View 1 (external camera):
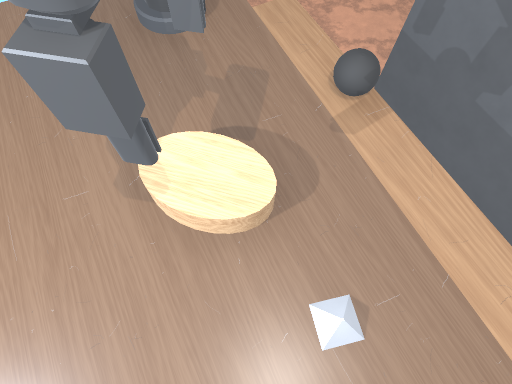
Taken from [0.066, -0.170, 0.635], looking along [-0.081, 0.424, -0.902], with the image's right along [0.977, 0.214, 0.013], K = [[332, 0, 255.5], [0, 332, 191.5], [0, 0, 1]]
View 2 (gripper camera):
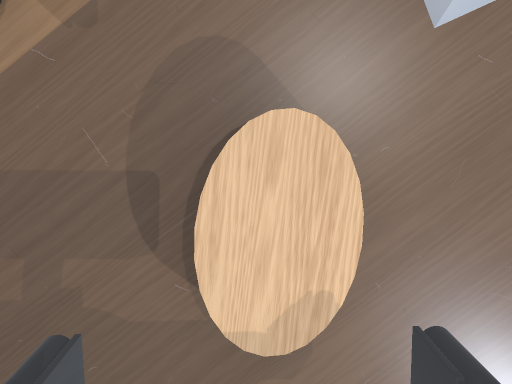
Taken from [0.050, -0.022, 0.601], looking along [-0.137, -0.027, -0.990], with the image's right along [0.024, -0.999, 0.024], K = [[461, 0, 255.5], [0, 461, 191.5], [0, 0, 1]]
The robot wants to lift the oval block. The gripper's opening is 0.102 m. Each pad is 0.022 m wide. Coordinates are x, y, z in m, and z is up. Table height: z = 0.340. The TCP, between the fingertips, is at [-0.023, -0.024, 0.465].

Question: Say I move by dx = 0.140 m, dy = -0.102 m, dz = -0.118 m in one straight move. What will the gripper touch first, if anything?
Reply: Nothing

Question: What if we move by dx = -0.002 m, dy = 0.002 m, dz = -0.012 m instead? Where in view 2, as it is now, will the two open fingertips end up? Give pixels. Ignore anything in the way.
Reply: [89, 355] and [390, 347]
